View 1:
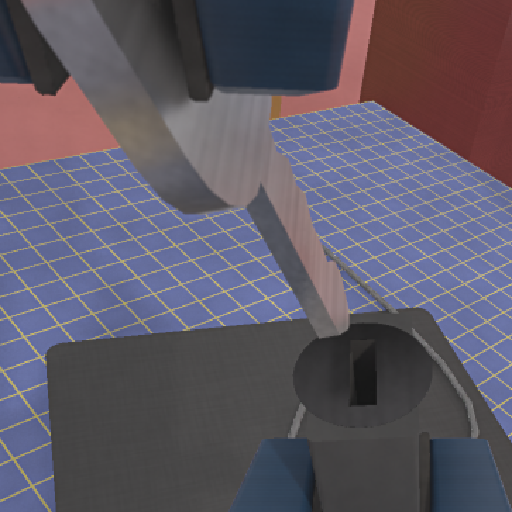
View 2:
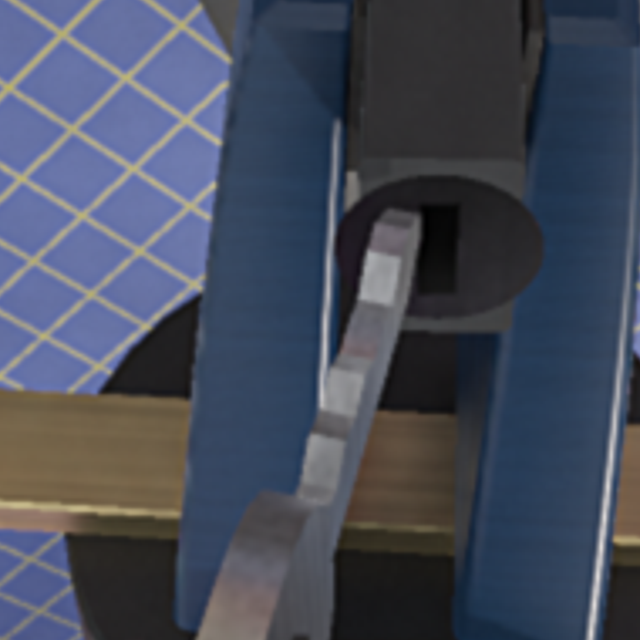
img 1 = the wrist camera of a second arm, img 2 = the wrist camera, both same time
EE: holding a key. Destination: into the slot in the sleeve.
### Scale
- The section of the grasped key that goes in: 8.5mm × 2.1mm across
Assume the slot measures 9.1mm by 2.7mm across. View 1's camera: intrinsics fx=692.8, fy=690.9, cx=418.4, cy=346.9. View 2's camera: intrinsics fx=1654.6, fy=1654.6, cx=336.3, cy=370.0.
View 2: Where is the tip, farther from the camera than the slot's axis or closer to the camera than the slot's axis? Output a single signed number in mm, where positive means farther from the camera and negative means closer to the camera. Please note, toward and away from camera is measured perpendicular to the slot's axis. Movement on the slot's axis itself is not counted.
-5
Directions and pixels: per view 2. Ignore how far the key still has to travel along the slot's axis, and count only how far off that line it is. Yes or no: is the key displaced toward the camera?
Yes
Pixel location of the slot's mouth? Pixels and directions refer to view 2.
(438, 250)
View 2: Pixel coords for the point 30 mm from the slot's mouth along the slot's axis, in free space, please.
(431, 634)
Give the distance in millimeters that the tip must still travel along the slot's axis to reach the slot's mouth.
2 mm
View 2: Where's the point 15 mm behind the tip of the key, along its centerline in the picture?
(345, 417)
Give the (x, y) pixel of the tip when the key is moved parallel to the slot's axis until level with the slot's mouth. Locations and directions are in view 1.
(341, 337)
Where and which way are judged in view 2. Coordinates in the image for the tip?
(403, 223)
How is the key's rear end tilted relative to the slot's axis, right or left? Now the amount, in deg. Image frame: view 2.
12° left
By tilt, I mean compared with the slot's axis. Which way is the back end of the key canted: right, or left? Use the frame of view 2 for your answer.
It's canted left.
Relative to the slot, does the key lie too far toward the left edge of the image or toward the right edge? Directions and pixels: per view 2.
It lies too far toward the left edge.
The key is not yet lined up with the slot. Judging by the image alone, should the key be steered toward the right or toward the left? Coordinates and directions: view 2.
Toward the right
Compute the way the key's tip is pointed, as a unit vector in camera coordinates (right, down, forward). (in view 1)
[0.21, 0.56, 0.80]
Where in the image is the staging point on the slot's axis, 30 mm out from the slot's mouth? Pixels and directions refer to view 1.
(337, 99)
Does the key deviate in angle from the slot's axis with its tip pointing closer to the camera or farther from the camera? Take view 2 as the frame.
Closer
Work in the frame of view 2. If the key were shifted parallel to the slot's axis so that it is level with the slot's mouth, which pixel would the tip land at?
(404, 196)
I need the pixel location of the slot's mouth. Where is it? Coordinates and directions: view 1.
(363, 371)
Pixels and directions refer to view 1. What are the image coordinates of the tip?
(339, 320)
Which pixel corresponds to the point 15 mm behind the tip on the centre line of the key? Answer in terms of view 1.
(288, 220)
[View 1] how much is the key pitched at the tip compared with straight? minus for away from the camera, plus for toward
-6°
